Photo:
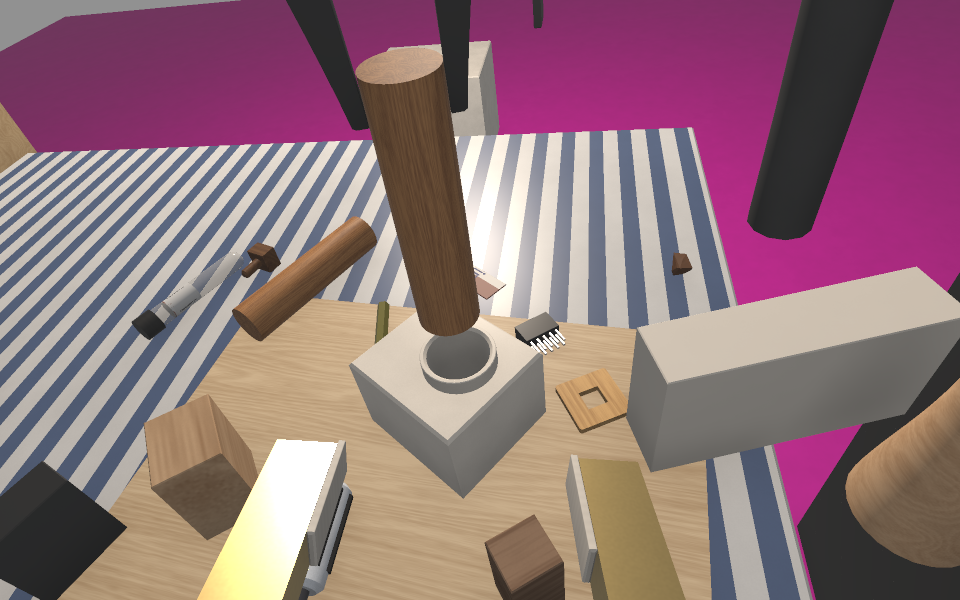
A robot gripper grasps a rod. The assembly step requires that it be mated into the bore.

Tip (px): (449, 313)
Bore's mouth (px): (457, 351)
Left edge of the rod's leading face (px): (419, 319)
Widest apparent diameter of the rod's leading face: 62 px
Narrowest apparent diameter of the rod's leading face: 43 px
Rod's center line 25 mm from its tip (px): (442, 277)
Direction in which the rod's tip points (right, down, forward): [0.11, 0.71, 0.69]
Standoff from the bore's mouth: 30 mm
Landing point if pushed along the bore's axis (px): (457, 351)
